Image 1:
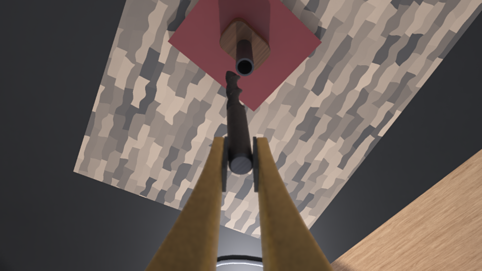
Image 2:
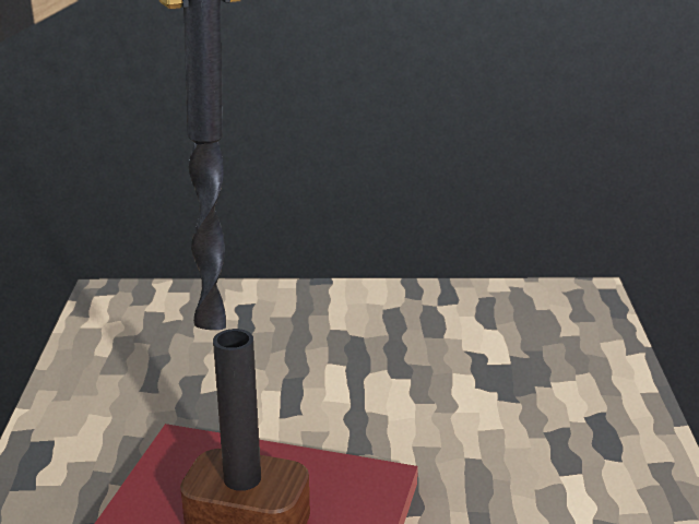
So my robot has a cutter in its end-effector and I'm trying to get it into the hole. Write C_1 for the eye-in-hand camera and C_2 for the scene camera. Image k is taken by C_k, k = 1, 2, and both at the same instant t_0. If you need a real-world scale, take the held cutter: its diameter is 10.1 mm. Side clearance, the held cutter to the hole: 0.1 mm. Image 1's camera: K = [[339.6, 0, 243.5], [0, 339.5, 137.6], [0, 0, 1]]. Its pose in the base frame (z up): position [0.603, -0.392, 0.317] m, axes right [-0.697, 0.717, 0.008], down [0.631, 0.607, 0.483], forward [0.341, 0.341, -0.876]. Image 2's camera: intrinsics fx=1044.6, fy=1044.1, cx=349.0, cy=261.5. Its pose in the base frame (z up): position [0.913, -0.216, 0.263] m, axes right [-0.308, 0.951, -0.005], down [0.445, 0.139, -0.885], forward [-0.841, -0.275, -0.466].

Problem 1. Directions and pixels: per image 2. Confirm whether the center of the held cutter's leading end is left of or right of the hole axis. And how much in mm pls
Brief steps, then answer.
Leading end at (210, 326), hole at (233, 339)
Gap along the axis ≈ 8.8 mm
Pushed straight in, it lands at (211, 350)
Its miss has a component of 22.0 px left
Scale that way ≈ 3.16 px/mm
Offset = 22.0 / 3.16 = 7.0 mm
Answer: Left, 7.0 mm
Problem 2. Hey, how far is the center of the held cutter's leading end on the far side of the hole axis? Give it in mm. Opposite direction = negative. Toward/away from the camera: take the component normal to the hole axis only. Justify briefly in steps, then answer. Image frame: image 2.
Image 2: leading end at (210, 326), hole at (233, 339)
Image 1: leading end at (232, 75), hole at (244, 67)
Let g be the gap along the axis, d the offset away from image 2's camera, and s the offset to the right in image 2
s ≈ -7.0 mm
In image 2 it looks 4.6 mm out along the axis: 0.85 g + 0.53 d + 0.01 s = 4.6
In image 1 it looks 5.2 mm out along the axis: 0.29 g - 0.9 d + 0.32 s = 5.2
Solving: g = 8.9 mm, d = -5.4 mm
Answer: -5.4
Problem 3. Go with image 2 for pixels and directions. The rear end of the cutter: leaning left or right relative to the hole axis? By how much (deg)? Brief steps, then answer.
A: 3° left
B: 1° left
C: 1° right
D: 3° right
Leading end at (210, 326)
50 mm back along its center line: (206, 177)
If it were straight, that would be at (198, 178)
The difference has a component of 7.9 px right
At about 3.47 px/mm, that's 7.9 / 3.47 = 2.3 mm
Its rear end leans asin(2.3 / 50) = 3° that way, so its leading end points left
Answer: D
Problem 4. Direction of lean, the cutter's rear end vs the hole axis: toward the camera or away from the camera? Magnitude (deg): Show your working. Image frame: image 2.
Leading end at (210, 326)
50 mm back along its center line: (206, 177)
If it were straight, that would be at (198, 178)
The difference has a component of 1.5 px away from the camera
At about 1.34 px/mm, that's 1.5 / 1.34 = 1.1 mm
Its rear end leans asin(1.1 / 50) = 1° that way, so its leading end points toward the camera
Answer: Away, 1°
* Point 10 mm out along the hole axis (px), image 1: (244, 71)
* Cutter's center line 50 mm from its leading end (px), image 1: (235, 103)
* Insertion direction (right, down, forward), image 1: [-0.01, -0.48, 0.88]
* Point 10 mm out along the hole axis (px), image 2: (231, 312)
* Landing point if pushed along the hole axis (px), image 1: (233, 71)
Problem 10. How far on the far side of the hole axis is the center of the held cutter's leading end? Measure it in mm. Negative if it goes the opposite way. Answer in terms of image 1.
3.2
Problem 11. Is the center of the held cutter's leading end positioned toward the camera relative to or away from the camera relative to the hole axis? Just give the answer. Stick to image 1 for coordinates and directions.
Away
